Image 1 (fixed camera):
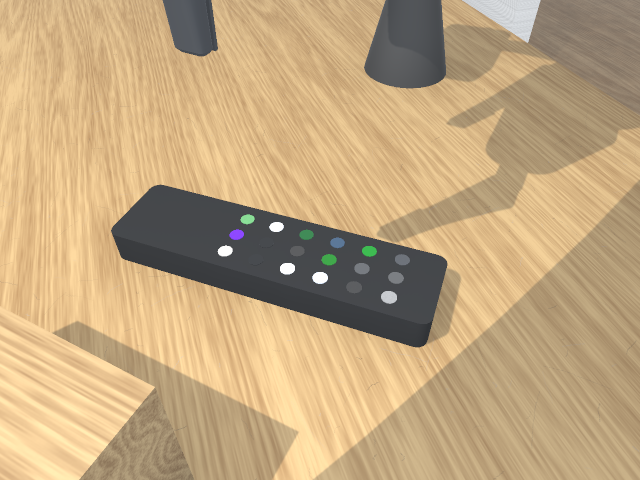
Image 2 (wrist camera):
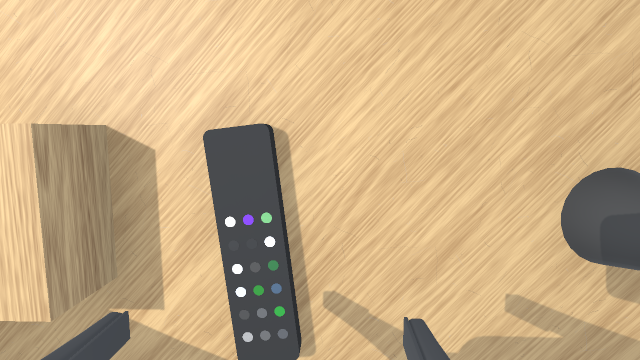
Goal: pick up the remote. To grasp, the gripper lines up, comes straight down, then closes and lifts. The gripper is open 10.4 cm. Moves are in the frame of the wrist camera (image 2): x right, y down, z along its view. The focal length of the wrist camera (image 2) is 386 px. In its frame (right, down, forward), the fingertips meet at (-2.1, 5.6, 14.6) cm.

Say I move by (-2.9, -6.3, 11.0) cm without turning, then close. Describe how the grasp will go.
It's held firmly, and lifts cleanly.

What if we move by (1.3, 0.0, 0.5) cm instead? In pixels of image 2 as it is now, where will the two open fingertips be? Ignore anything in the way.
(170, 319) and (434, 325)
